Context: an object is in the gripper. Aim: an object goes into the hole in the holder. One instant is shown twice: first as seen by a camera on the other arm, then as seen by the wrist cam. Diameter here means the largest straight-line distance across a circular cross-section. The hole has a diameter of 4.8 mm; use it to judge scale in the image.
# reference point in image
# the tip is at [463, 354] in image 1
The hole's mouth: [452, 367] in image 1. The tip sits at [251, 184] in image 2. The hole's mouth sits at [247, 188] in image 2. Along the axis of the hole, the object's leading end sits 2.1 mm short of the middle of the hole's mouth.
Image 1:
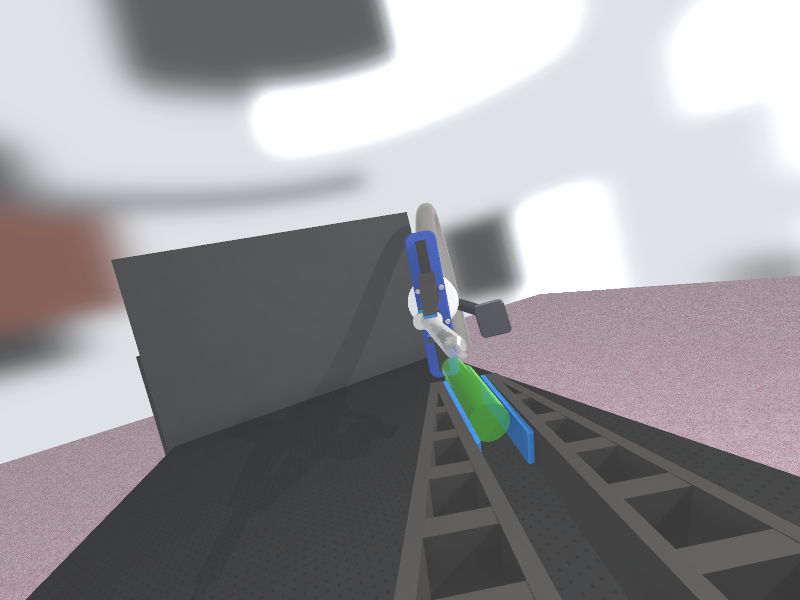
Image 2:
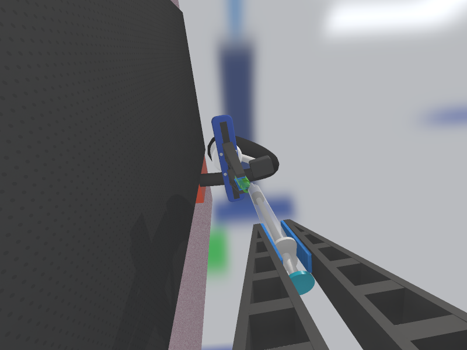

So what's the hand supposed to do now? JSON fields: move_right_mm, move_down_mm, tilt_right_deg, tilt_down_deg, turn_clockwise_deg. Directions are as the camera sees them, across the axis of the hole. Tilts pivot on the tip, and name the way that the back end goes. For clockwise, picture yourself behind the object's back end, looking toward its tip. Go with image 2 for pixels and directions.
{"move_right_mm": -3.1, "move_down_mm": 6.0, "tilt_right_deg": 5, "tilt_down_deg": -1, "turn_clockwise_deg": 0}

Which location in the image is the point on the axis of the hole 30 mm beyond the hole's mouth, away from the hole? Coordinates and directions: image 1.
[437, 344]

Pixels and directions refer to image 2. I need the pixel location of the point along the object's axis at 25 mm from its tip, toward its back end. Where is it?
[256, 195]

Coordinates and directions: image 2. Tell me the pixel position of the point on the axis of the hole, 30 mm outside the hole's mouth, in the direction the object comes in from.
[256, 203]

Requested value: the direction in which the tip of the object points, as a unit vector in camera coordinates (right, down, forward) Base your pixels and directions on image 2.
[-0.10, -0.36, 0.93]

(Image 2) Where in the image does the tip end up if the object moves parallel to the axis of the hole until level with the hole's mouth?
[250, 183]

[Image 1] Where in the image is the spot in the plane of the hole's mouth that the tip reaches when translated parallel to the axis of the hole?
[464, 356]

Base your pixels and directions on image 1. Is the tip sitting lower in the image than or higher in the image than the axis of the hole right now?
Higher

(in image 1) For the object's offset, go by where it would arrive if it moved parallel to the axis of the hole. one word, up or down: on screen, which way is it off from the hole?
up
